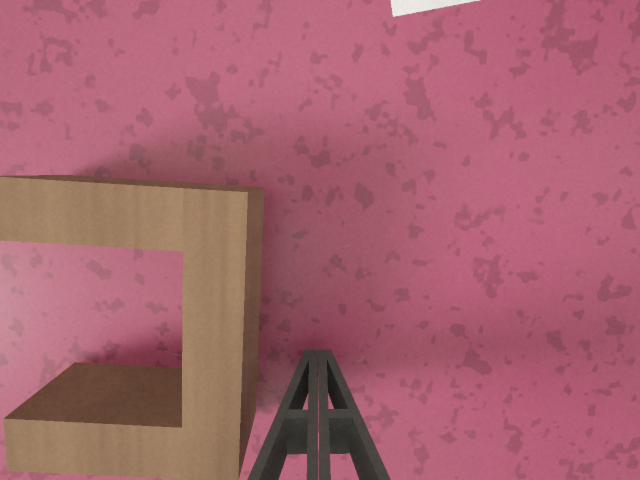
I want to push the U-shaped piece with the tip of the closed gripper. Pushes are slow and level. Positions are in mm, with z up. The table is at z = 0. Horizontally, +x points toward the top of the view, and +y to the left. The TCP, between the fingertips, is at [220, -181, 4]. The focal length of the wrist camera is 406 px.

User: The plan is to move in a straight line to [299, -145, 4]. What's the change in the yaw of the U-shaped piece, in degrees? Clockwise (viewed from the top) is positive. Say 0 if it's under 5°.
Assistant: -16

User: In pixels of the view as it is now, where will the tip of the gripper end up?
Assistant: [208, 137]

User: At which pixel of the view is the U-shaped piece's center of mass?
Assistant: [168, 318]
